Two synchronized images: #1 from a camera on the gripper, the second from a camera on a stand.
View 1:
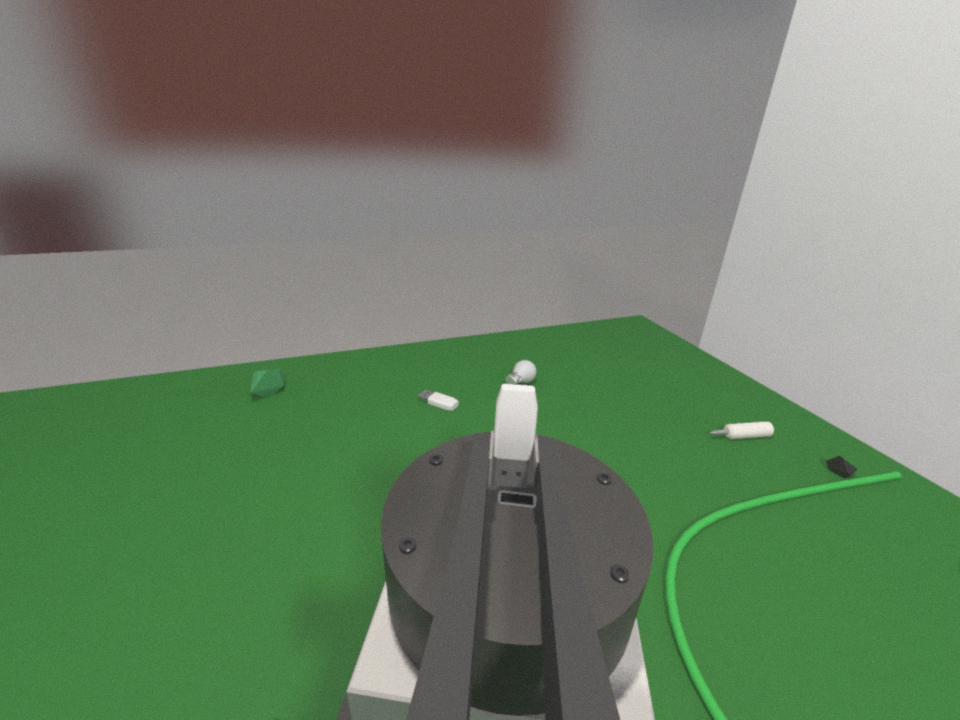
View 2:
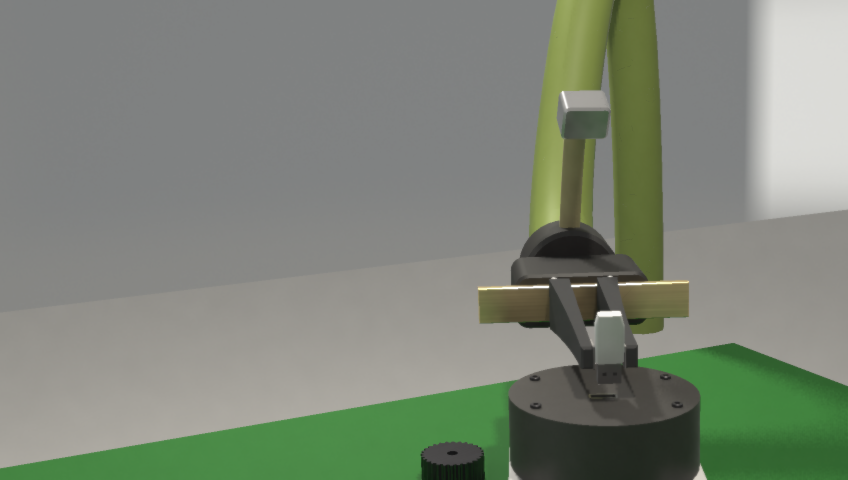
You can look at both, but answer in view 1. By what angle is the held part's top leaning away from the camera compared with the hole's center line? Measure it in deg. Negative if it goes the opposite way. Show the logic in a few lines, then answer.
If it were straight, the held part would be seen about 47° from end-on
It's seen about 58° from end-on
Its top leans 58 - 47 = 11° away from the camera, so its tip points toward the camera
Final answer: 11
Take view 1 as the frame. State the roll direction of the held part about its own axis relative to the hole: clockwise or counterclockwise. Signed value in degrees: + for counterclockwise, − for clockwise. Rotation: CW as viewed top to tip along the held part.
3
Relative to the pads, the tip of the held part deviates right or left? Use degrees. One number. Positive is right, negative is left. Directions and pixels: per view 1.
-1
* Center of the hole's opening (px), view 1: (517, 498)
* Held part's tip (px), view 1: (510, 483)
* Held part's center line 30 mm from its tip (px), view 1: (516, 409)
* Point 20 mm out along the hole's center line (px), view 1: (520, 457)
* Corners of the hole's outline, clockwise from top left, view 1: (501, 492), (533, 496), (533, 505), (500, 501)
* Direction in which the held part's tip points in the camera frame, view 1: [-0.05, 0.95, 0.29]
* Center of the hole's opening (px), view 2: (603, 396)
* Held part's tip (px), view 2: (609, 381)
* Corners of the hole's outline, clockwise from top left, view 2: (590, 394), (615, 394), (615, 397), (590, 397)
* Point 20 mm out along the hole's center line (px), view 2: (602, 358)
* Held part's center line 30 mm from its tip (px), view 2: (609, 328)
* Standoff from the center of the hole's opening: 7.3 mm
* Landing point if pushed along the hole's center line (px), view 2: (609, 395)
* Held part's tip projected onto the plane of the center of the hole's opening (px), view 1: (508, 498)
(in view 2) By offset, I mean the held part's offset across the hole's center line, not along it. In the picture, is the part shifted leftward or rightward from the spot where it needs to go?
It's shifted rightward.
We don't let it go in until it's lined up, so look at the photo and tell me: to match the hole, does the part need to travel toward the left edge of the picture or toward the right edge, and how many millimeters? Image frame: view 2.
Toward the left edge, 3.0 mm
